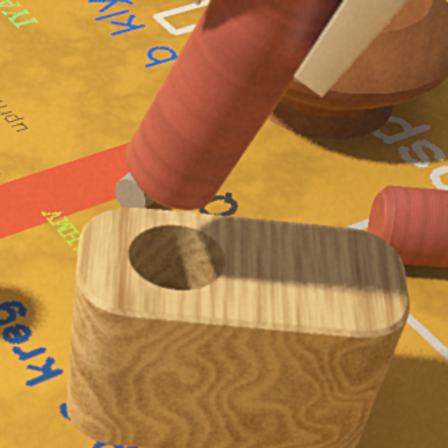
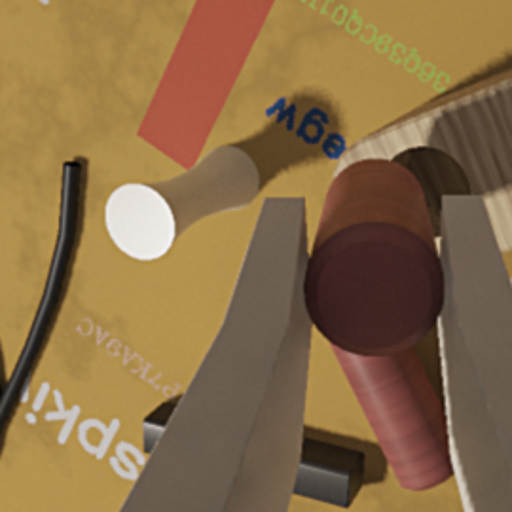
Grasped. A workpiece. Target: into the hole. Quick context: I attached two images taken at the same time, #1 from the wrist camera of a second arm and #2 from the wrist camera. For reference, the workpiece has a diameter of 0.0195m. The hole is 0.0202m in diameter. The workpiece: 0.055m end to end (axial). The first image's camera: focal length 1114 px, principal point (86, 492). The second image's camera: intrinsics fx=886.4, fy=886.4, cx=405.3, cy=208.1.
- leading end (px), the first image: (166, 178)
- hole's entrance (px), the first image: (176, 256)
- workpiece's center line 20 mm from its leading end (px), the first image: (214, 101)
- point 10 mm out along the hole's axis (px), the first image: (183, 217)
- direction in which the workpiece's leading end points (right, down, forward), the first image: [-0.38, 0.48, 0.79]
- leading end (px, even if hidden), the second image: (375, 205)
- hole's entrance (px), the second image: (424, 193)
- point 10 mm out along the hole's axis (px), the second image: (410, 205)
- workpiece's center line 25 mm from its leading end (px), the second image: (375, 238)
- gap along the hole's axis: 16.4 mm
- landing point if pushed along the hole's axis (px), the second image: (401, 184)
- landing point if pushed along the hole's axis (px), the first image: (157, 244)
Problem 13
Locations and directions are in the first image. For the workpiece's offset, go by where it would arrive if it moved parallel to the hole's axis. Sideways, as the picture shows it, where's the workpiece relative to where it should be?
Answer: Too far left
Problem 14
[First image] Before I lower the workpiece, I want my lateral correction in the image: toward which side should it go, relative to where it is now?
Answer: The right.
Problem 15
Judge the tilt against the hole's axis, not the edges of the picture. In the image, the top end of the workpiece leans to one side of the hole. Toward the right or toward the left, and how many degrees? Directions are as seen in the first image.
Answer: Toward the right, 19°
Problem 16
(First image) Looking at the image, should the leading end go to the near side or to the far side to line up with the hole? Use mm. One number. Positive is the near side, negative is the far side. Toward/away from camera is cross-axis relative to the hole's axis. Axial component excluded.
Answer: 3.0
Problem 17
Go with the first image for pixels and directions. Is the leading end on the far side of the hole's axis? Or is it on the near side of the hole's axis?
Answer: far side
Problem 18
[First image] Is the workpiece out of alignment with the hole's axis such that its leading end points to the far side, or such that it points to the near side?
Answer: far side
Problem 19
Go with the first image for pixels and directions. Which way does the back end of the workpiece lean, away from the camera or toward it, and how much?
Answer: Toward the camera, 3 degrees.
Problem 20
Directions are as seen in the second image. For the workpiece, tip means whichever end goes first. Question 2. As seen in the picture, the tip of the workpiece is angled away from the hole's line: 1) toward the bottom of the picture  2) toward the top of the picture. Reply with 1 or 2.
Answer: 1
